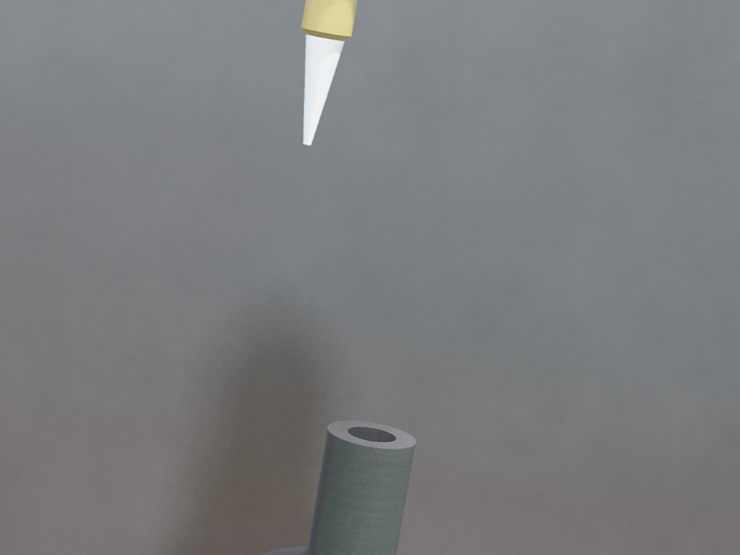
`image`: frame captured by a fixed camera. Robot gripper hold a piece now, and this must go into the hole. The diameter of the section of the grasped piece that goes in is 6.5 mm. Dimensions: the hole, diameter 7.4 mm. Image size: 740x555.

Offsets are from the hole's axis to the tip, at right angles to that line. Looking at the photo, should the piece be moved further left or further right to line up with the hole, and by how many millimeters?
Further right, 17.6 mm
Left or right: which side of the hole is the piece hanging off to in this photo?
left
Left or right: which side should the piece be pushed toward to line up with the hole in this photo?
right
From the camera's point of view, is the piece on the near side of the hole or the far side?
The far side.
